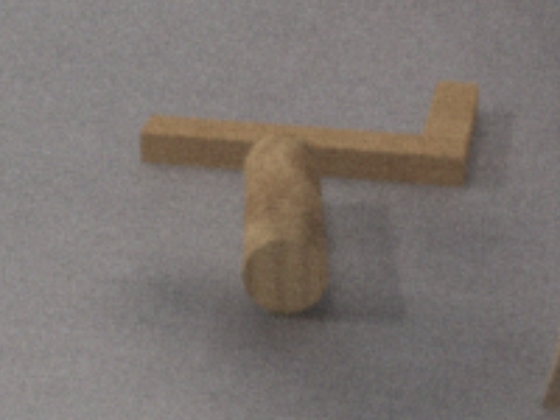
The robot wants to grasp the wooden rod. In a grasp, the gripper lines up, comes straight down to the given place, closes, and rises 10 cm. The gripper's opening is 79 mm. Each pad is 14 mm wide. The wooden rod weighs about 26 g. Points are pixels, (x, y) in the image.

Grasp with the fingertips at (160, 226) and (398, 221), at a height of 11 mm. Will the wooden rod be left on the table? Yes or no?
No
